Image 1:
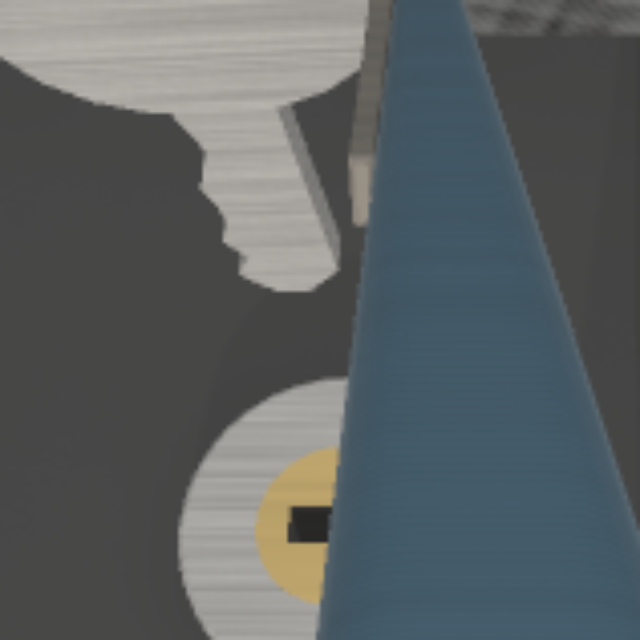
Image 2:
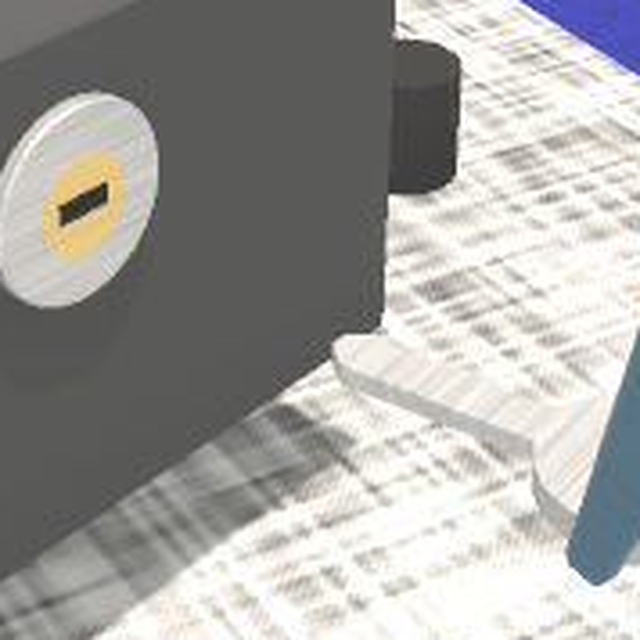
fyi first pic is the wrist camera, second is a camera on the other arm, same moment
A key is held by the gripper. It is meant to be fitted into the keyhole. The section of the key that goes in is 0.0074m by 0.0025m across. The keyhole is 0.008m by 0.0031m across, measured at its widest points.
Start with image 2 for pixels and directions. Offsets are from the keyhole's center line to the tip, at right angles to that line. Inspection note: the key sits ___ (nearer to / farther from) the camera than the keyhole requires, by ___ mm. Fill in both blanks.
Farther from, 2 mm
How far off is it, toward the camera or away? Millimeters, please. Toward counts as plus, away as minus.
-2 mm
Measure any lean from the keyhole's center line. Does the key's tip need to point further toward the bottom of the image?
No
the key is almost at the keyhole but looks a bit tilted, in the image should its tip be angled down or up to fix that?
its tip should be angled up.
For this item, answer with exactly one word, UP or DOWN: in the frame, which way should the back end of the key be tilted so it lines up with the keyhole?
DOWN
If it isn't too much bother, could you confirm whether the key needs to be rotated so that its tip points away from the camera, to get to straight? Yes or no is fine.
Yes
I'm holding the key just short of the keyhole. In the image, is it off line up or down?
down
